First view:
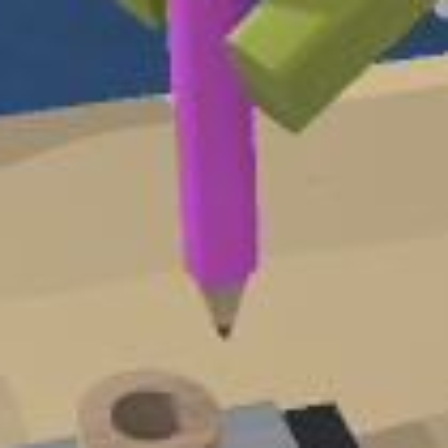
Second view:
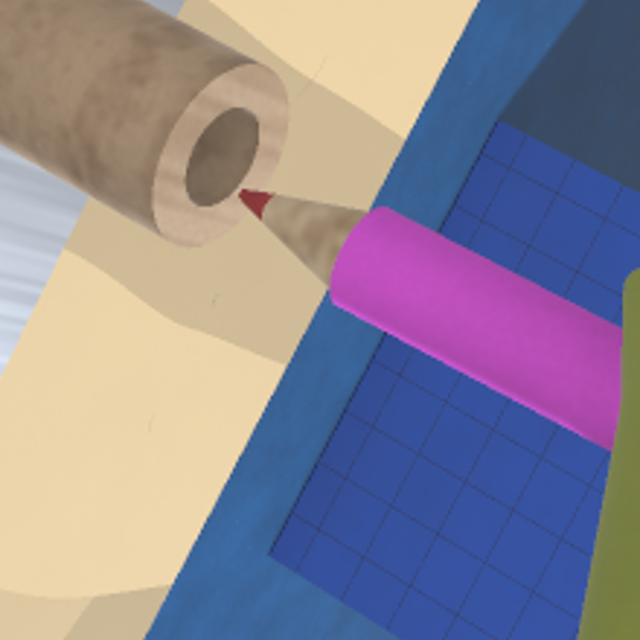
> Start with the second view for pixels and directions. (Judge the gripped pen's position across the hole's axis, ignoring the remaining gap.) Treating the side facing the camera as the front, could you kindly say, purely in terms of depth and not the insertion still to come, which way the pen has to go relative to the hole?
Toward the back
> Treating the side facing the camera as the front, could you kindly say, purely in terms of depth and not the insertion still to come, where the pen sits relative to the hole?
In front of it
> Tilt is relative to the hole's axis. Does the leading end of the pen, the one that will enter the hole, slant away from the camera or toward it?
toward
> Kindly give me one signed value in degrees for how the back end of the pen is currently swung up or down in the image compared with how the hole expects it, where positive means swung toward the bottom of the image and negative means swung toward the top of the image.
-2°
